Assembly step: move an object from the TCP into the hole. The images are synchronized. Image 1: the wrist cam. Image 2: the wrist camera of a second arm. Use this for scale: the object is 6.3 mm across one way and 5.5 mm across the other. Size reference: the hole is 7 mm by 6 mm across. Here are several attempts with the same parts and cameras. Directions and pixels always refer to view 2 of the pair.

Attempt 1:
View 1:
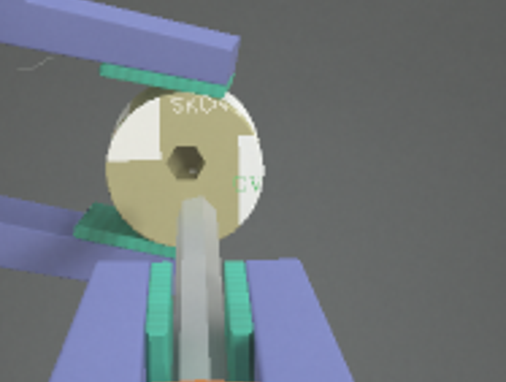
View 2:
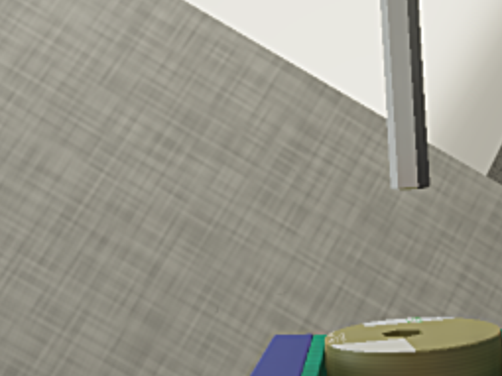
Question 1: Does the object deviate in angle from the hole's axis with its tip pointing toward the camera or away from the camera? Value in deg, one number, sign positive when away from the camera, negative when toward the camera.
0

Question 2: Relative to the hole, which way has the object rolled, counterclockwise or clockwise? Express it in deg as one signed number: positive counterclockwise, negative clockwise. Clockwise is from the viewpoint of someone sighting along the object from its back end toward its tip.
11

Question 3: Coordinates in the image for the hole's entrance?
(402, 333)

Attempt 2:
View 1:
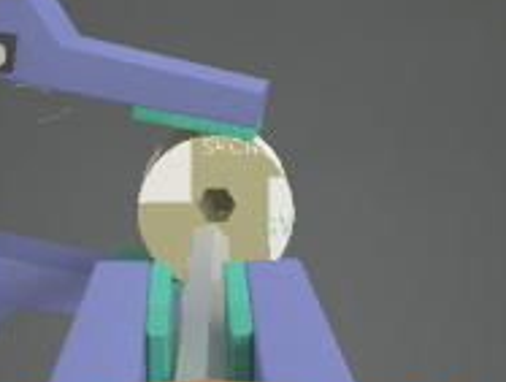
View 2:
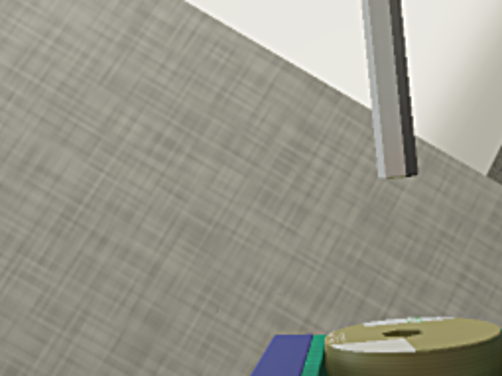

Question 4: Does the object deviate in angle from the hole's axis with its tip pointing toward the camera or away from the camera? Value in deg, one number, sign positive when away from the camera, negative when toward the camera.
2

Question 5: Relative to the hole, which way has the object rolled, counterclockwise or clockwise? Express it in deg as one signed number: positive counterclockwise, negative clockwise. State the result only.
12

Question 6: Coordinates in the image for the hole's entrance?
(402, 333)
